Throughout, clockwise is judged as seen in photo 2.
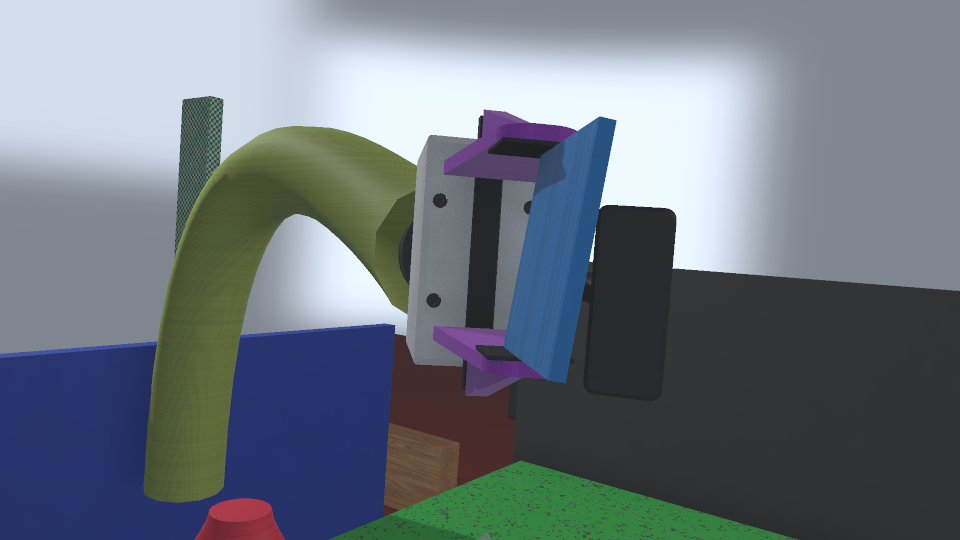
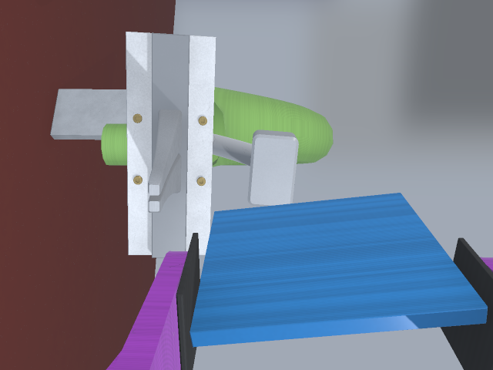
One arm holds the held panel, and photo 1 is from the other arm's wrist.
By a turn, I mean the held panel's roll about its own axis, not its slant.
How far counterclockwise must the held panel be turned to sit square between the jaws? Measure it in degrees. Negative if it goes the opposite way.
-7

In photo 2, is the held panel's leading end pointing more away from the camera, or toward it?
Away
